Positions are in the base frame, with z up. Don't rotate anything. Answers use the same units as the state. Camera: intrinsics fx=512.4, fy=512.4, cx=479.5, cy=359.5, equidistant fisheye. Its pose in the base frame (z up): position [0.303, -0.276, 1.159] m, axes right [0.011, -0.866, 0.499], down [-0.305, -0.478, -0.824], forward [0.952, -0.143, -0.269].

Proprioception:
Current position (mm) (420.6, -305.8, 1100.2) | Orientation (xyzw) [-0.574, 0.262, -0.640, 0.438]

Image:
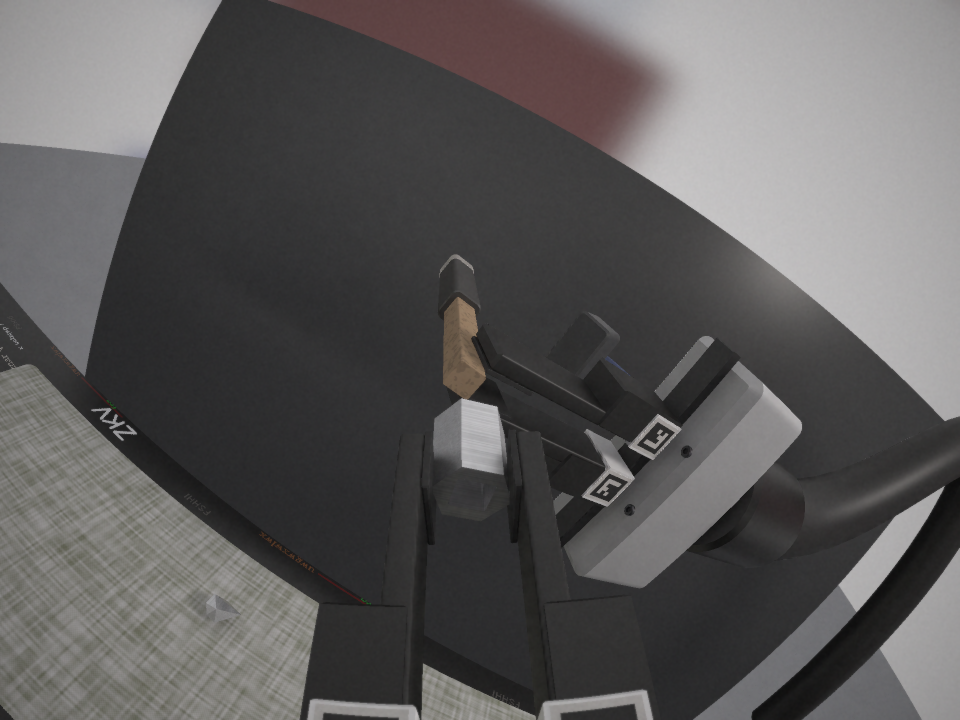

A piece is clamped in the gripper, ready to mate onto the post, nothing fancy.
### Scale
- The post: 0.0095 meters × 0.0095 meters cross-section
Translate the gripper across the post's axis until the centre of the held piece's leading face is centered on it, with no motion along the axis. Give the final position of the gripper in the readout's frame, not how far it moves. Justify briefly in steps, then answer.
Now at (420.6, -305.8, 1100.2)
Move by (-0.9, 5.2, 7.0)
x: 420.6 - 0.9 = 419.7
y: -305.8 + 5.2 = -300.6
z: 1100.2 + 7.0 = 1107.2
Answer: (419.7, -300.6, 1107.2)
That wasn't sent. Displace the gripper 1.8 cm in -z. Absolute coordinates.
(420.6, -305.8, 1082.2)
